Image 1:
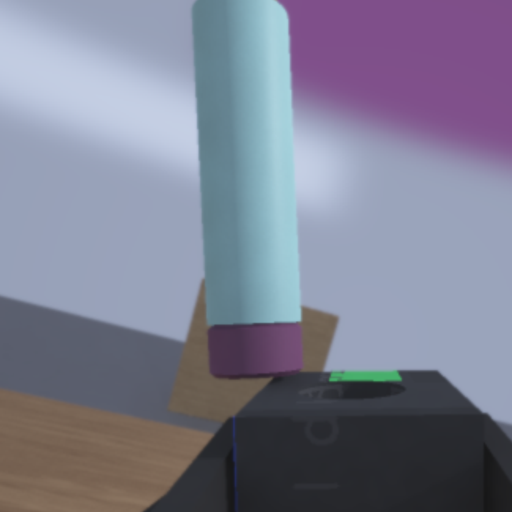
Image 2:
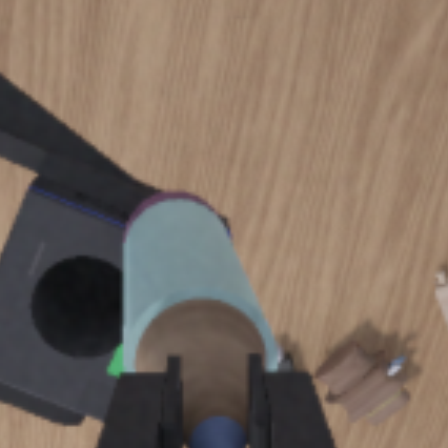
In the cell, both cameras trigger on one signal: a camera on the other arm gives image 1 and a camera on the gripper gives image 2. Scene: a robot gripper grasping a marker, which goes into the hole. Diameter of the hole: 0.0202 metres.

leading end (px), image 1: (257, 374)
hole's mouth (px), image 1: (351, 388)
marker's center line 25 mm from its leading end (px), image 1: (251, 251)
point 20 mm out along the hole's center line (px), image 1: (349, 280)
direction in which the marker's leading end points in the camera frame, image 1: [0.04, 1.00, 0.04]
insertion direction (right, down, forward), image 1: [0.01, 1.00, 0.08]
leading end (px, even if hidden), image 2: (174, 239)
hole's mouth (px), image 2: (84, 307)
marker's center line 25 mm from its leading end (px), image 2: (181, 271)
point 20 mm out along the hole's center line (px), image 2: (73, 340)
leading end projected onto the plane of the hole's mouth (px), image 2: (175, 237)
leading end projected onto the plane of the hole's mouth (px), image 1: (257, 381)
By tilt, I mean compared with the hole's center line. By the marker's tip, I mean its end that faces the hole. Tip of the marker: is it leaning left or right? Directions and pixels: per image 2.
Left.
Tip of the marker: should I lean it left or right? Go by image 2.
Right.
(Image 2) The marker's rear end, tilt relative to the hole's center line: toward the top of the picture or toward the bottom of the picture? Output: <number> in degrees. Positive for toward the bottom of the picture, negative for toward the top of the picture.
0
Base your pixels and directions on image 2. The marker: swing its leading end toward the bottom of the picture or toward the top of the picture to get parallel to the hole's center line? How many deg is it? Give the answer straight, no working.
0°
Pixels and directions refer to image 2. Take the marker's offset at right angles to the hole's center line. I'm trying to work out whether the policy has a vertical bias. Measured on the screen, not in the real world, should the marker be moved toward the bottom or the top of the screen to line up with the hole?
Bottom
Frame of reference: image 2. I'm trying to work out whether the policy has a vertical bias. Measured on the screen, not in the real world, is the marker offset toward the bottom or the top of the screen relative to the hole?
Top
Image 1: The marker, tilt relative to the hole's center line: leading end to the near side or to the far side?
near side
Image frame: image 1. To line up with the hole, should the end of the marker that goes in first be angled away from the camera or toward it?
away
